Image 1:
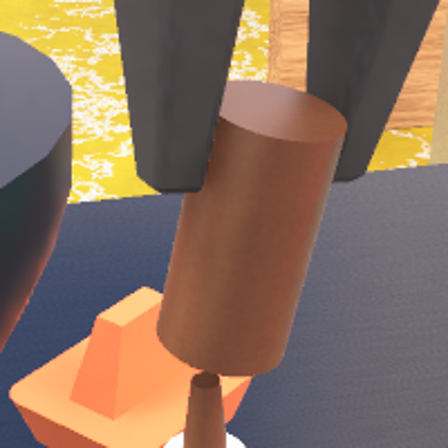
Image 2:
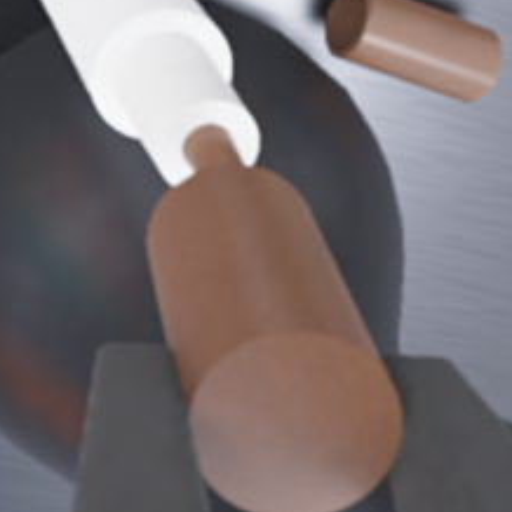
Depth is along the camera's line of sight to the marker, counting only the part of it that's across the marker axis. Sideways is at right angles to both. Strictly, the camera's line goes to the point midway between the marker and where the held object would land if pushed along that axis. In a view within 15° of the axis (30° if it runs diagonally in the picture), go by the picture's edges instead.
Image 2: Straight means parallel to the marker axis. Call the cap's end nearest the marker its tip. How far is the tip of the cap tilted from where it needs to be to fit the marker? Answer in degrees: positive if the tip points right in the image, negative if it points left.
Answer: +5.6°
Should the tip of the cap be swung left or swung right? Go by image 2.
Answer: It should be swung left.
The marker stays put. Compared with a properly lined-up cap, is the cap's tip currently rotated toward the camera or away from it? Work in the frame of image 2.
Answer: The tip is rotated 9.3° away from the camera.
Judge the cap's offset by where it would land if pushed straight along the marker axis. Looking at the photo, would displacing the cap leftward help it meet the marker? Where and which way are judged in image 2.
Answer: No
